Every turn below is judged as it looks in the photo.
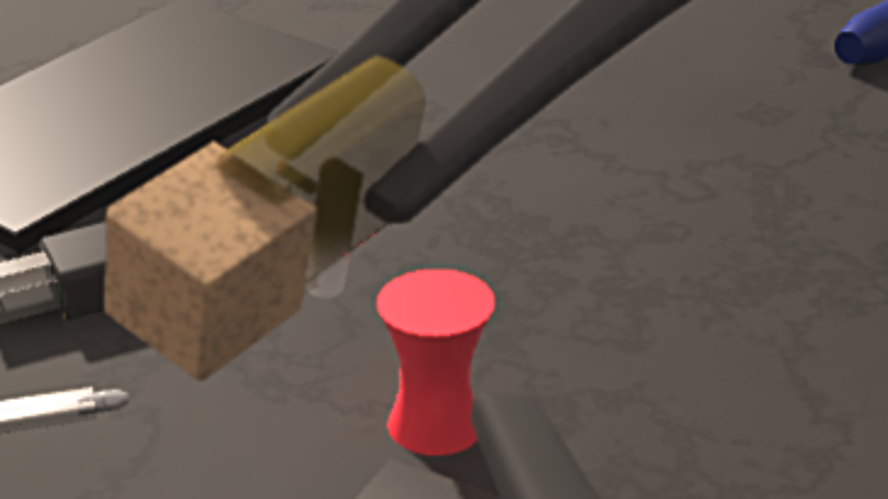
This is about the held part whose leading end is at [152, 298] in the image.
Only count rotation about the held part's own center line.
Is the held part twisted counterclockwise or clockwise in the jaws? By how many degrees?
counterclockwise, 5°
